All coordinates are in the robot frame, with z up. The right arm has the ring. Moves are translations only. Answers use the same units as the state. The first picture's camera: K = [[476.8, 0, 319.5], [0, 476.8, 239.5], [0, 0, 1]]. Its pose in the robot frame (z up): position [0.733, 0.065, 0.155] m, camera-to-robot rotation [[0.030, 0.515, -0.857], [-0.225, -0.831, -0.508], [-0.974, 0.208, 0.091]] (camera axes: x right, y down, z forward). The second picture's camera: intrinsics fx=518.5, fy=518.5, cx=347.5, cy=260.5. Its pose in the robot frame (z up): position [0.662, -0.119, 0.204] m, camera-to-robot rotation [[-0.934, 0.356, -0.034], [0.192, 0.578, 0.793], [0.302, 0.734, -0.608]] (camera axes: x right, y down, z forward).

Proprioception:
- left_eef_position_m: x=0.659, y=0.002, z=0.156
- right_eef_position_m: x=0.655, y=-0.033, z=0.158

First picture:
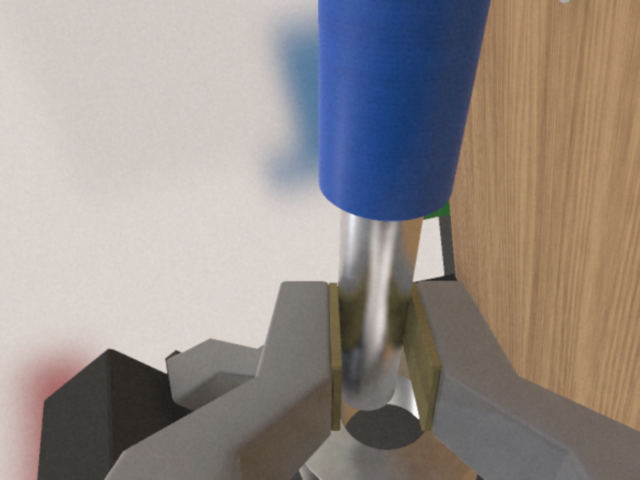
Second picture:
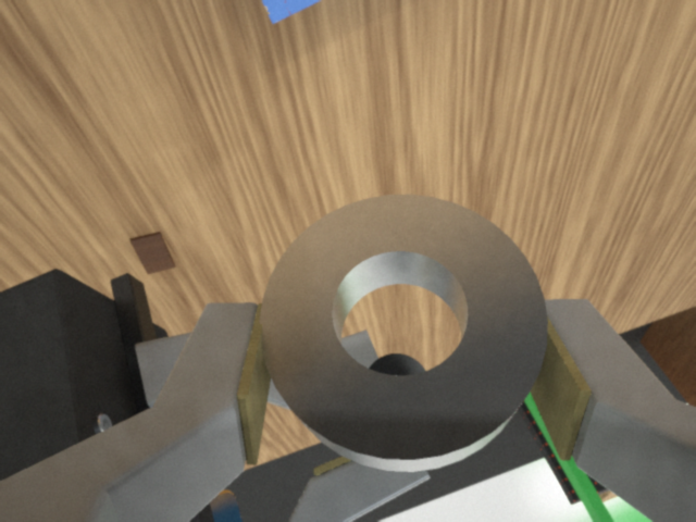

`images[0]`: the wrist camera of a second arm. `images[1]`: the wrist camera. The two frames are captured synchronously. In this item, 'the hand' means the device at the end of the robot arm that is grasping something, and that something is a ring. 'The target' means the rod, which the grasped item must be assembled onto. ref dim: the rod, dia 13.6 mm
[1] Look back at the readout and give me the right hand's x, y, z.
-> x=0.655, y=-0.033, z=0.158
